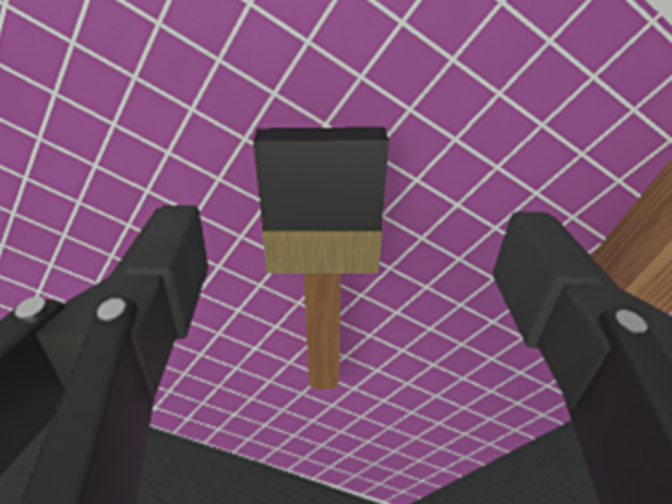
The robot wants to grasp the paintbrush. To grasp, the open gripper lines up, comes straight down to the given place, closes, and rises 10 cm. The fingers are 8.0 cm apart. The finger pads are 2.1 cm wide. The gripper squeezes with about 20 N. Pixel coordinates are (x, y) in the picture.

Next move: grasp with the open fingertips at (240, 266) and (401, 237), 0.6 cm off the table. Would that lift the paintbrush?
Yes.
